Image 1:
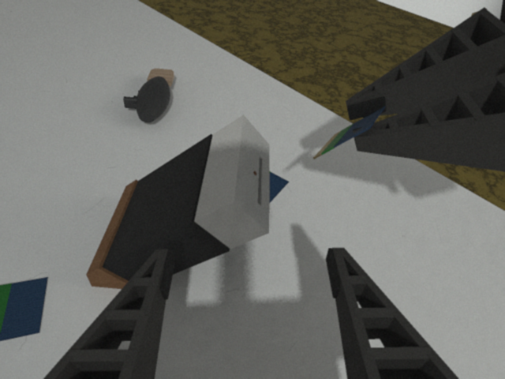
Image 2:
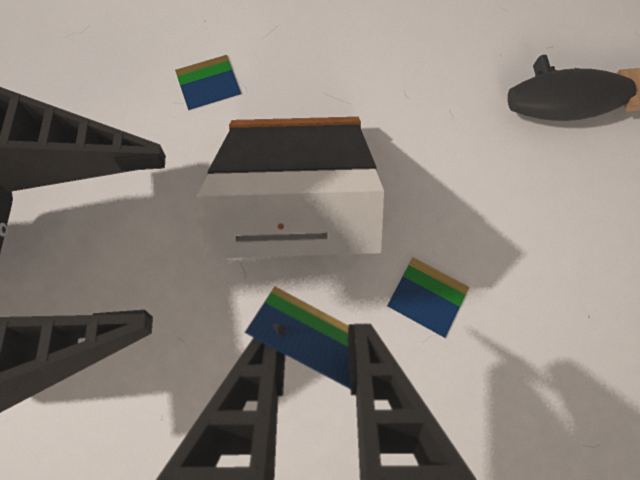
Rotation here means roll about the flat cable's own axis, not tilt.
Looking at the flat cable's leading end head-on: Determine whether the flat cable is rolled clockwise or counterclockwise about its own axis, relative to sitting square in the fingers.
Counterclockwise
